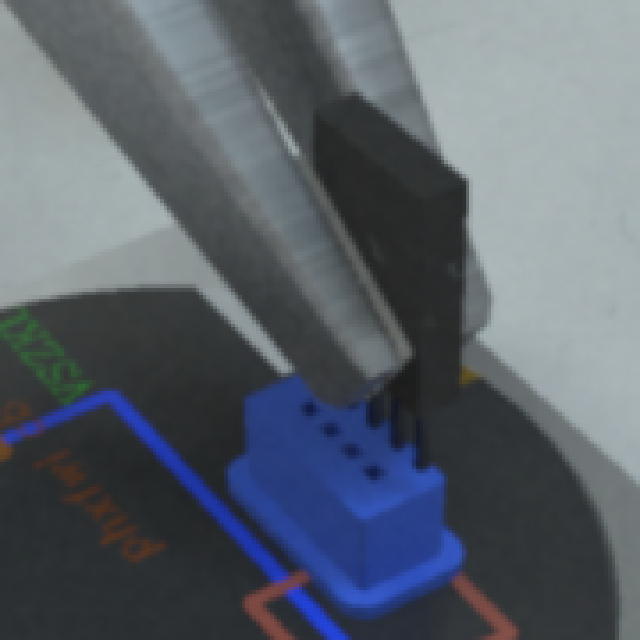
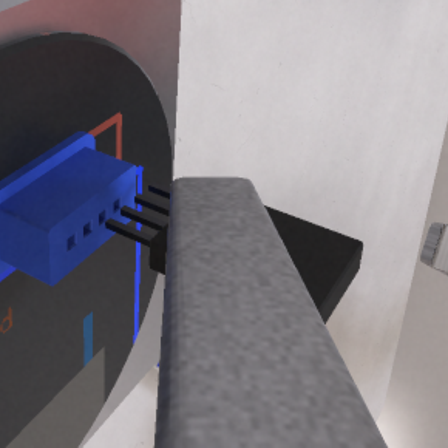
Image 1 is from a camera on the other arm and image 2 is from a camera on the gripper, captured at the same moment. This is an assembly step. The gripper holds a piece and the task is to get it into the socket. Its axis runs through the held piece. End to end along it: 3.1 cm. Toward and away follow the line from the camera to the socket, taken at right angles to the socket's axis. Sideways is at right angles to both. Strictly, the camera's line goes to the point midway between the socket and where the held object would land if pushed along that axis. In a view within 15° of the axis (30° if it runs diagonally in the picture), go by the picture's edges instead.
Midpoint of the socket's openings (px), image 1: [343, 439]
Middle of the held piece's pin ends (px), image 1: [386, 436]
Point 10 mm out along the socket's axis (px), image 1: [342, 352]
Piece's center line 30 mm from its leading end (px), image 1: [389, 149]
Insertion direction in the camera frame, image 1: [0.00, 0.64, 0.77]
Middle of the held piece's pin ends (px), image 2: [129, 203]
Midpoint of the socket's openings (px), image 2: [95, 222]
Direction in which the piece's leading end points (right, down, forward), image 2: [-0.82, -0.25, 0.51]
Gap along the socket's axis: 3 mm
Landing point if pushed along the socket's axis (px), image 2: [114, 197]
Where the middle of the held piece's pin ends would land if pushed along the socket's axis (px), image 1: [386, 458]
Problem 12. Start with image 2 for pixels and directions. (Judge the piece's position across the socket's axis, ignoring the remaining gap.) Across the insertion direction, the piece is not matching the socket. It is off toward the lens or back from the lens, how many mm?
Back from the lens, 2 mm.
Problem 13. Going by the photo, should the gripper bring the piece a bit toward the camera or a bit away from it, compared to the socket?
A bit toward the camera, 2 mm.
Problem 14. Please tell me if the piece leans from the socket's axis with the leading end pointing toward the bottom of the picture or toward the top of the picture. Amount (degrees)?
0 degrees
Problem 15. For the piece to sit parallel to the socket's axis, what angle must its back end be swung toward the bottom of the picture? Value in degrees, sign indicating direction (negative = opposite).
0
